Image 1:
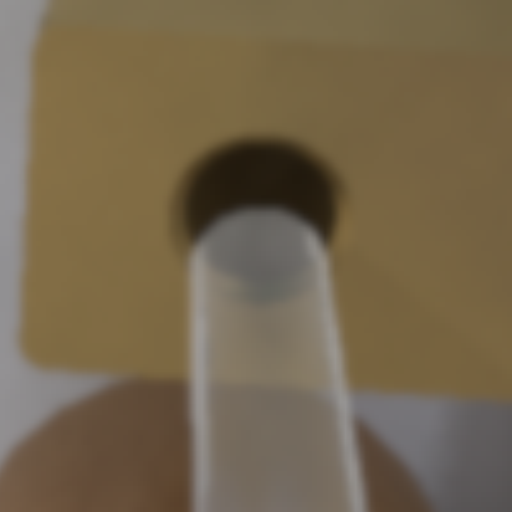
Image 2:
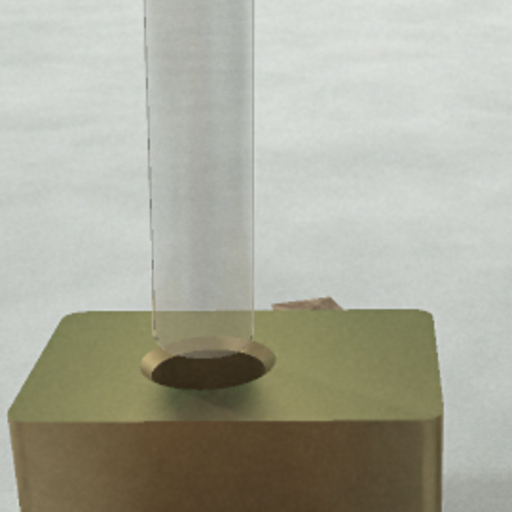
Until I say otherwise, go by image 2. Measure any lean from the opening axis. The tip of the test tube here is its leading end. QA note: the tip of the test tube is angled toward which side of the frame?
Left
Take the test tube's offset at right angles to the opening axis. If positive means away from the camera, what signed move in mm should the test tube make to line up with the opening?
+2.6 mm
